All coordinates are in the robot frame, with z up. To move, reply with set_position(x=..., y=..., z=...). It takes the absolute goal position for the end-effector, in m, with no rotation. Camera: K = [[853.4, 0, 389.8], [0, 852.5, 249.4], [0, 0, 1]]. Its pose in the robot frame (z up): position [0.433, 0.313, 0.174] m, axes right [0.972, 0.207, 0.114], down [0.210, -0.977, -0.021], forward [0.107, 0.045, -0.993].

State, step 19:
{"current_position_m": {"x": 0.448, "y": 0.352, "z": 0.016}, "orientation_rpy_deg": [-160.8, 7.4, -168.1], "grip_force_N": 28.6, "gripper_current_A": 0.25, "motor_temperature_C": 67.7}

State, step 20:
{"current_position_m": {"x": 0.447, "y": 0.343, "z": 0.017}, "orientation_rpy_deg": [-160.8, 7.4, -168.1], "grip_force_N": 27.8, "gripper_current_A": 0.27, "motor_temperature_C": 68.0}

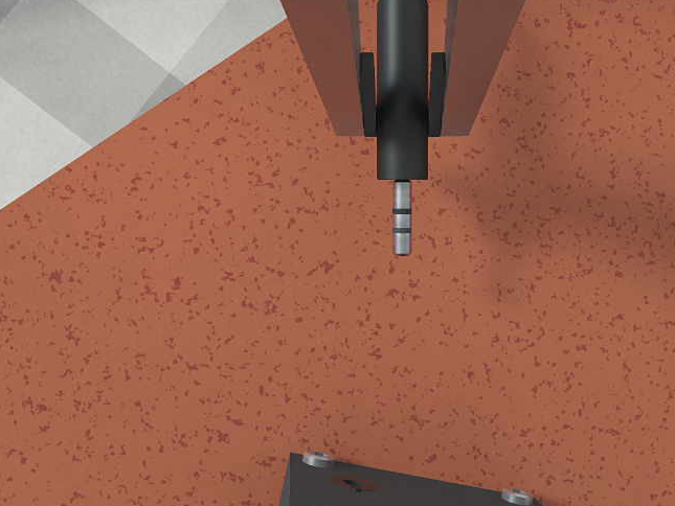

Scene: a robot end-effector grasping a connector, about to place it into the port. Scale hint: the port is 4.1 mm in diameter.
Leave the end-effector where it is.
set_position(x=0.447, y=0.343, z=0.017)
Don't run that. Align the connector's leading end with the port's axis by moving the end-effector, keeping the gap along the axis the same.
set_position(x=0.447, y=0.343, z=0.016)
